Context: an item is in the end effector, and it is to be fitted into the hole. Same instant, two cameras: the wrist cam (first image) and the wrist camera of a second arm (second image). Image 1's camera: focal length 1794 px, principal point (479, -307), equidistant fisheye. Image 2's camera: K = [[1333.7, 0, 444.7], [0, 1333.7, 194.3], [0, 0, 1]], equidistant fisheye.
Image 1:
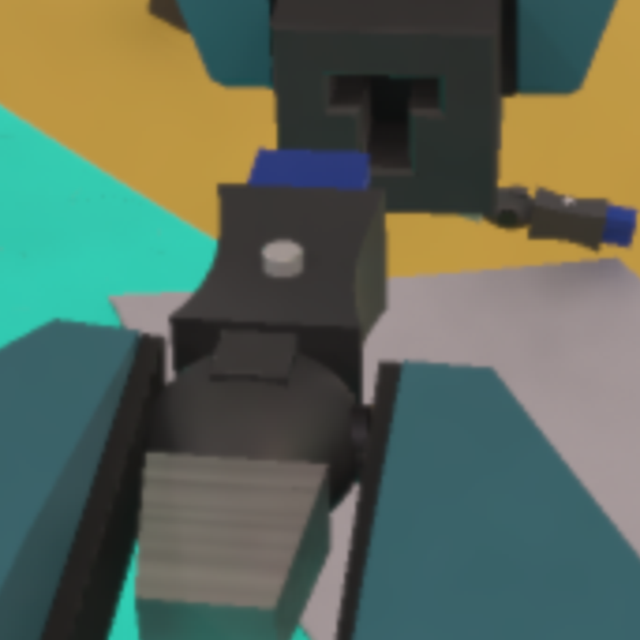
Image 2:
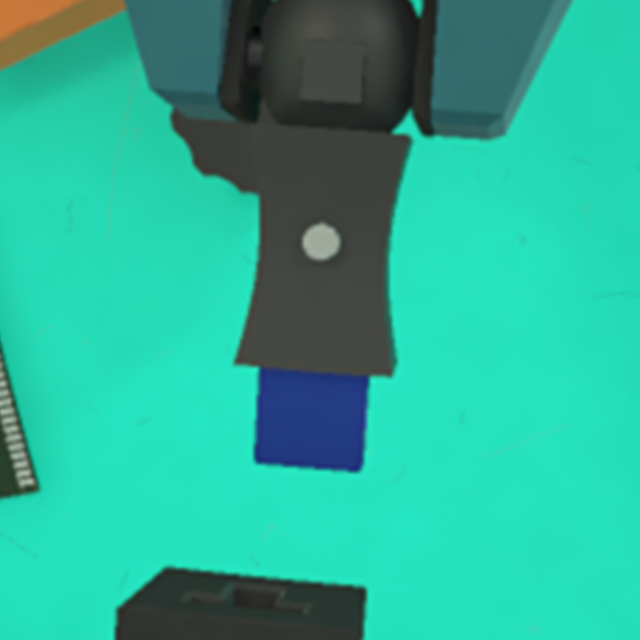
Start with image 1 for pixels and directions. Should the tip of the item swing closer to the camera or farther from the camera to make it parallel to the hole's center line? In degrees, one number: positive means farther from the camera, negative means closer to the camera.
-6
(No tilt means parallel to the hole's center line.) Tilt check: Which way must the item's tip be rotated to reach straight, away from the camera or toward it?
The tip must be rotated 6° toward the camera.
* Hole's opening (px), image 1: (384, 125)
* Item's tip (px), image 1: (315, 196)
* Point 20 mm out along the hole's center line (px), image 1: (362, 258)
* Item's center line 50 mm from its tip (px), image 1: (217, 591)
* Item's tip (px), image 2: (312, 459)
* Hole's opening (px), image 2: (251, 595)
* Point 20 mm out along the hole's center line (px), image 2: (268, 369)
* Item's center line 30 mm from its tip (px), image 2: (336, 110)
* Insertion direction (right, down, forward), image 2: [-0.08, 0.99, -0.11]
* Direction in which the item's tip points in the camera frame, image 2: [-0.07, 1.00, 0.00]
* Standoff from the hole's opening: 12.7 mm
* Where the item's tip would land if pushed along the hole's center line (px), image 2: (302, 602)
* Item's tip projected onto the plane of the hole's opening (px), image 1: (333, 116)
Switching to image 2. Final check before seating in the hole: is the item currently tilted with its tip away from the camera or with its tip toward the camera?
It is tilted with its tip 6° away from the camera.
